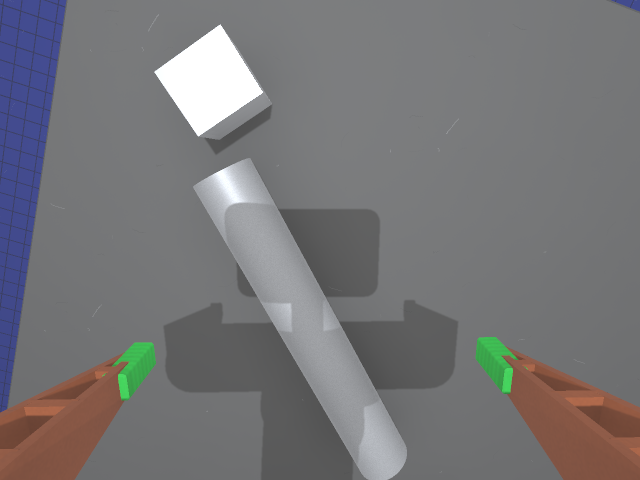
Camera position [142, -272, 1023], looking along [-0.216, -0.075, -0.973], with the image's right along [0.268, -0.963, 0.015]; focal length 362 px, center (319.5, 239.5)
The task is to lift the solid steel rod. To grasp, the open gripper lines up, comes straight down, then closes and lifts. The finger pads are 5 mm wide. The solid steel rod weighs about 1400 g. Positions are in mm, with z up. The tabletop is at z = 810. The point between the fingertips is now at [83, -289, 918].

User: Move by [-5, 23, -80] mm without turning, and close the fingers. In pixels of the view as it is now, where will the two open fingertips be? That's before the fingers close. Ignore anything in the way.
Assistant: [173, 272] and [366, 269]

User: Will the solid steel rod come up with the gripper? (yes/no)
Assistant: no
